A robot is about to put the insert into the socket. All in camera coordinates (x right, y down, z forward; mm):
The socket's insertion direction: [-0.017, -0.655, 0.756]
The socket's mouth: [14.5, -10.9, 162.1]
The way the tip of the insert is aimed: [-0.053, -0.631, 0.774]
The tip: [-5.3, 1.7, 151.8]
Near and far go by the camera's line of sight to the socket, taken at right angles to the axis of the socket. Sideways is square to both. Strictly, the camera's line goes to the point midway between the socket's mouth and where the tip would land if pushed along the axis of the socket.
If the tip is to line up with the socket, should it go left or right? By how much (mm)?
20 mm right
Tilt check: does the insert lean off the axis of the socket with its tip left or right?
left
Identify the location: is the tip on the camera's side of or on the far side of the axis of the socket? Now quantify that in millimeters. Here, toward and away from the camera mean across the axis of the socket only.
1 mm to the far side
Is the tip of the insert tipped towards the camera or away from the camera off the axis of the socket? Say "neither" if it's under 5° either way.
neither
